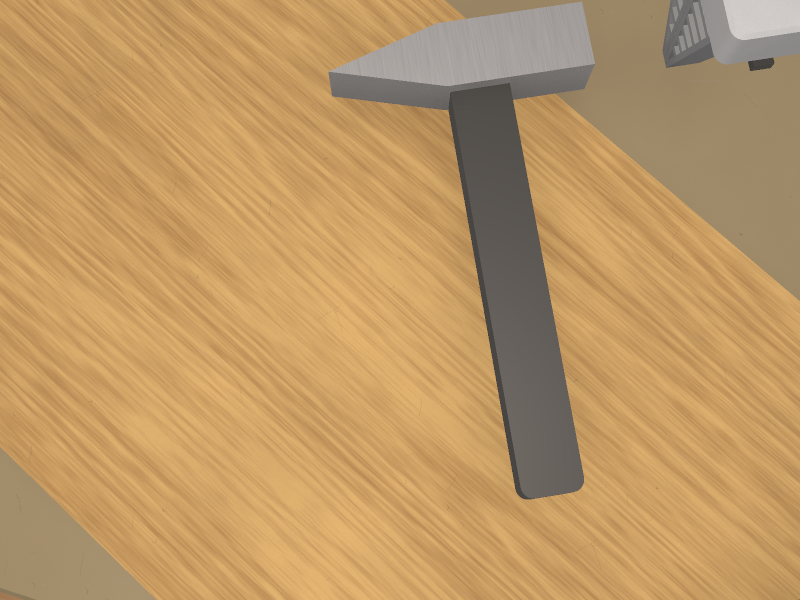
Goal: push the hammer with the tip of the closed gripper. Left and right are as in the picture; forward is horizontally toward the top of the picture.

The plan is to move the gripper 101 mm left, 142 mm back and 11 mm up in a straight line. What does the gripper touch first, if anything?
The hammer
